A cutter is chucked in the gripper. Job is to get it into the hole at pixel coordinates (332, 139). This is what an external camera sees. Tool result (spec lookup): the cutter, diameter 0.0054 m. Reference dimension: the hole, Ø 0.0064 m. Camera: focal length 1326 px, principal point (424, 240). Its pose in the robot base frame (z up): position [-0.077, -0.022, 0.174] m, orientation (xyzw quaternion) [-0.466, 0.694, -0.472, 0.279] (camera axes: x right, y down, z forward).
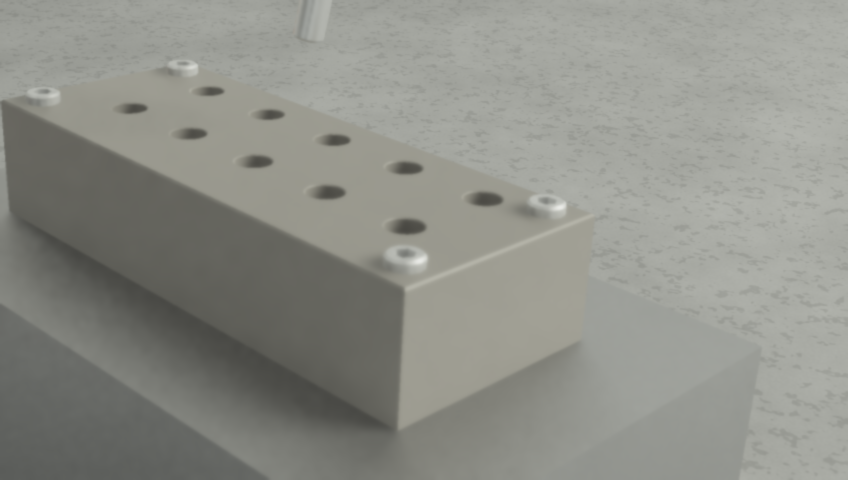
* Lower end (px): (307, 39)
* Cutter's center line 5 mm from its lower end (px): (313, 11)
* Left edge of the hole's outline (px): (313, 139)
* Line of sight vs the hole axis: 71°
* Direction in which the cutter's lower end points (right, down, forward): [-0.23, 0.91, 0.35]
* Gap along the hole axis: 1.67 cm
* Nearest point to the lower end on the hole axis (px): (334, 46)
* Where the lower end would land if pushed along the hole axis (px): (305, 130)
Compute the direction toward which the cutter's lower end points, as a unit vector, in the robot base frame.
[0.04, 0.18, -0.98]
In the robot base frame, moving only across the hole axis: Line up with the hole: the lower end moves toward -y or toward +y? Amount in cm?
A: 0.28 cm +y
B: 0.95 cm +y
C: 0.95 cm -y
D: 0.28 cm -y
D
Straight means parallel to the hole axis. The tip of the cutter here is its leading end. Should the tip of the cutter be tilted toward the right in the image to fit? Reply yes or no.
yes
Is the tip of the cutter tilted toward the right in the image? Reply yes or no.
no
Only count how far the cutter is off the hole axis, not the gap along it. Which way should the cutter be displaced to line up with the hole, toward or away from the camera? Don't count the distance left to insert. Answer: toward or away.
toward
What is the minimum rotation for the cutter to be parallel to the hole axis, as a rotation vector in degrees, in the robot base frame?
[-10, 2, 0]
